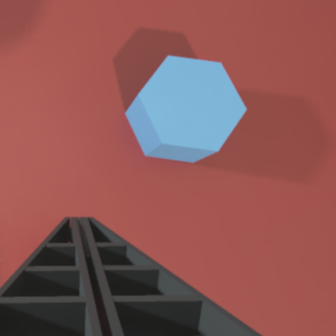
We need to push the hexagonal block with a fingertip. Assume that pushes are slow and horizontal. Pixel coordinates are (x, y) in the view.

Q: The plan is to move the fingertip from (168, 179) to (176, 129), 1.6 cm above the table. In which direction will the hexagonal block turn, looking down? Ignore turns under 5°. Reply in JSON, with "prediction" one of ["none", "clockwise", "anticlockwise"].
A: {"prediction": "none"}
